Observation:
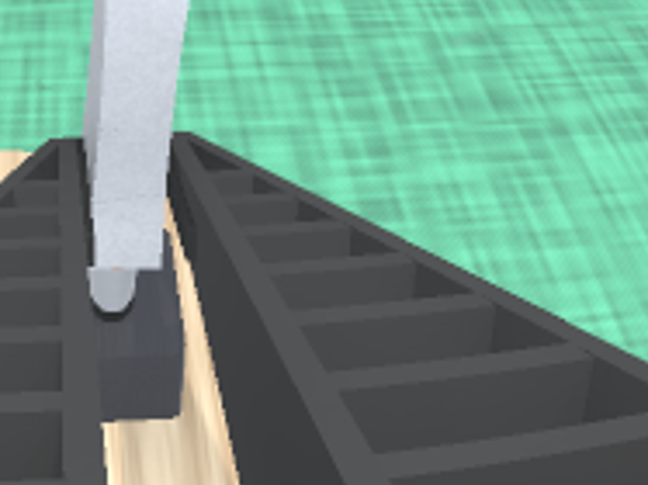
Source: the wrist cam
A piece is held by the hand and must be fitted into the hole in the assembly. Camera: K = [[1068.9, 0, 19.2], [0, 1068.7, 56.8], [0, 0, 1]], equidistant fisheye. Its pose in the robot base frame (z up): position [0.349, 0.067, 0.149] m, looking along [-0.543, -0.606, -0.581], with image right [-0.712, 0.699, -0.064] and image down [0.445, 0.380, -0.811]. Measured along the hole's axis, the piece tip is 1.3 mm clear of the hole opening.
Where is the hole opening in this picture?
[110, 291]
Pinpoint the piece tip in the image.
[110, 285]
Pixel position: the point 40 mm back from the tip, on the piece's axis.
[130, 71]
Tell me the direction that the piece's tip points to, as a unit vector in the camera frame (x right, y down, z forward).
[-0.01, 0.81, 0.58]
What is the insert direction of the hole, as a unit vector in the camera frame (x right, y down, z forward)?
[0.06, 0.81, 0.58]
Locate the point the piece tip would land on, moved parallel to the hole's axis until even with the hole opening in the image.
[110, 291]
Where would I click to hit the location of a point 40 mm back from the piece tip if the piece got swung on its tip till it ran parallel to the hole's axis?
[107, 71]
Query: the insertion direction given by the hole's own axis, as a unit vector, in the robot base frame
[0.00, 0.00, -1.00]
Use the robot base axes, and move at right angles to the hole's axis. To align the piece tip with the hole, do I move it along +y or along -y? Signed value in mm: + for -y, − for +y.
0
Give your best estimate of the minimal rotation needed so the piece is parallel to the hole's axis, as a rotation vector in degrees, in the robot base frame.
[3, 3, 0]
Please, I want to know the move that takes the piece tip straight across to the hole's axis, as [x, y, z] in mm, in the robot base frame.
[0.0, 0.0, 0.0]
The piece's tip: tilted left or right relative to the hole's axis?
Left
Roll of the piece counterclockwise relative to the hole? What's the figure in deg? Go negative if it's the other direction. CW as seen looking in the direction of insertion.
0.0
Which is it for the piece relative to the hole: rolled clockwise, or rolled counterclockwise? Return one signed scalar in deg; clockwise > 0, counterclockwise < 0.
0.0
